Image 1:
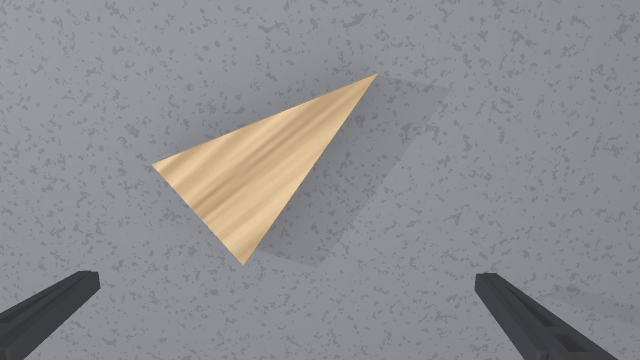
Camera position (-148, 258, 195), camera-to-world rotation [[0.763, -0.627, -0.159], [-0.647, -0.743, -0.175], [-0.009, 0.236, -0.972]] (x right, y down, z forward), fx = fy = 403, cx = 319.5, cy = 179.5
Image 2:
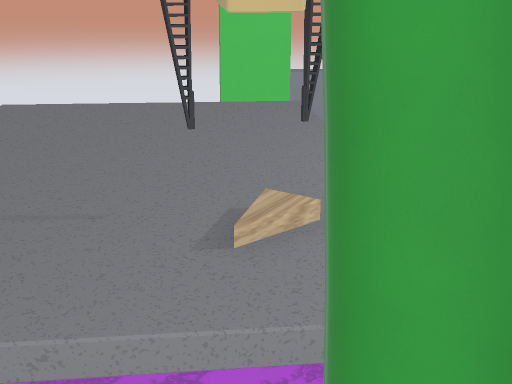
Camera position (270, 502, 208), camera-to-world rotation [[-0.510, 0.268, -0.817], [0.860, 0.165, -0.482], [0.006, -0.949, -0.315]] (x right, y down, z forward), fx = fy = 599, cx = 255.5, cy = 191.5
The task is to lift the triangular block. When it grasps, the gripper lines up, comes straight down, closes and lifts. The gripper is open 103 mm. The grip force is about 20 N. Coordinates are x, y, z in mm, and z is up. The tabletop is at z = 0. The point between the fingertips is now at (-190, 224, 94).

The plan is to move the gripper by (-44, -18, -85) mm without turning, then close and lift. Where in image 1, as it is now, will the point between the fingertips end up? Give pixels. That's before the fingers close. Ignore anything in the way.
(259, 275)

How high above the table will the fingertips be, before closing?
9 mm

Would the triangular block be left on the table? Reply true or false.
true
